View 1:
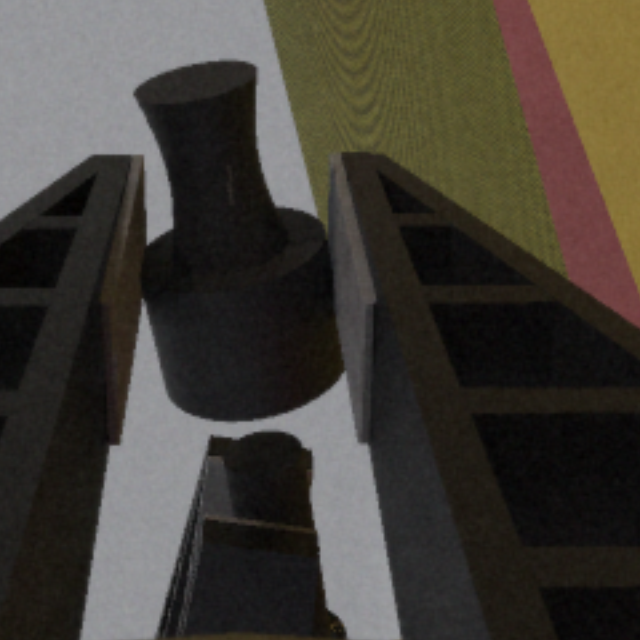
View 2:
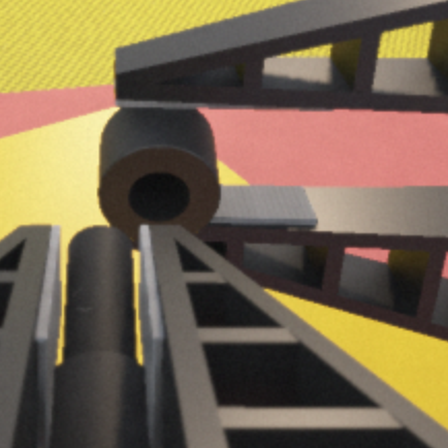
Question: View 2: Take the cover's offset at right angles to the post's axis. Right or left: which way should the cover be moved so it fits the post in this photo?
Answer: left

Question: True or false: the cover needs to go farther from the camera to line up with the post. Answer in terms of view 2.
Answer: False

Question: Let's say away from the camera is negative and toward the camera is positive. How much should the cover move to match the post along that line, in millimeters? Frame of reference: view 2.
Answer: +2.4 mm

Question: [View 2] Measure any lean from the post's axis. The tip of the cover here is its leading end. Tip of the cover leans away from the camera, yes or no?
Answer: Yes

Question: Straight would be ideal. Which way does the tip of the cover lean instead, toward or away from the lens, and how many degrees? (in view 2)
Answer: Away from the lens, 2°

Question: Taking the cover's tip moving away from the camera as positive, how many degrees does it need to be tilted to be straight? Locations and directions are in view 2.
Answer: -2°
